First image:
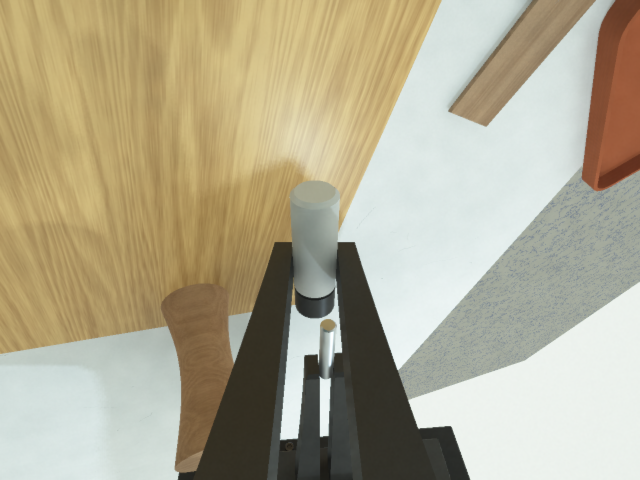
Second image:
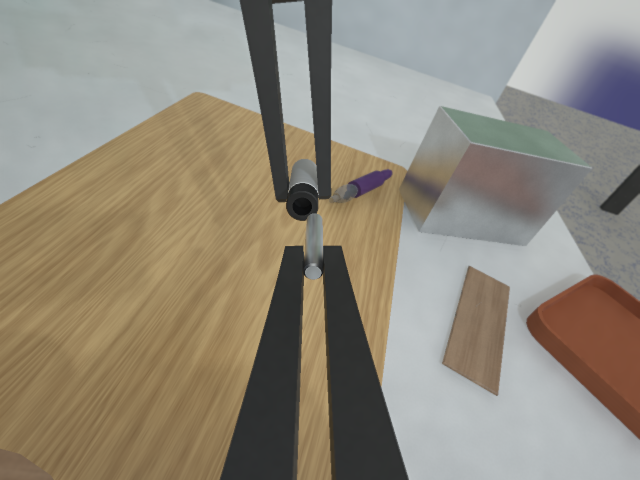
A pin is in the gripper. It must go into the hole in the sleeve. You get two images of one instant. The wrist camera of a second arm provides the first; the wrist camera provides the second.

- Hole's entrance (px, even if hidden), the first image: (314, 303)
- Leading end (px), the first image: (328, 324)
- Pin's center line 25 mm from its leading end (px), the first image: (325, 368)
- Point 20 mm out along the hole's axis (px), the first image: (314, 345)
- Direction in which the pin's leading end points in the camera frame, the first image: [0.01, -0.75, -0.67]
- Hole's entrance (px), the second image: (302, 206)
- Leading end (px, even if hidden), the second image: (314, 219)
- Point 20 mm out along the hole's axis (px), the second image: (300, 234)
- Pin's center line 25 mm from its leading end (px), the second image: (313, 264)
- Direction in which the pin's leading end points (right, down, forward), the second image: [0.01, -0.51, 0.86]
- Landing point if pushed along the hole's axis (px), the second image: (314, 206)
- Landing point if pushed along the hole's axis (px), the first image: (329, 302)
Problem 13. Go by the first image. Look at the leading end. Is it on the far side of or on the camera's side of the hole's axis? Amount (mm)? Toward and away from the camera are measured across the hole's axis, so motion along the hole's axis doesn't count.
Far side, 0.5 mm
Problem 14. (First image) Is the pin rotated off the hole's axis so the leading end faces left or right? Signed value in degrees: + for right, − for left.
+1
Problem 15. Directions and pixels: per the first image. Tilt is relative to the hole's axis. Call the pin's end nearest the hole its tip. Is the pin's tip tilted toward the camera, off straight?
Yes.
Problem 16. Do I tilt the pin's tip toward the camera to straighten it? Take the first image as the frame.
No.
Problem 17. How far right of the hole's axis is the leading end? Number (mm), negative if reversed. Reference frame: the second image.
+4.2
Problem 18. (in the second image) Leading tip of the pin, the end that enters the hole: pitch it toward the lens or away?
Away
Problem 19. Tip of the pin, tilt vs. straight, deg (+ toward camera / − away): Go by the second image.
2°
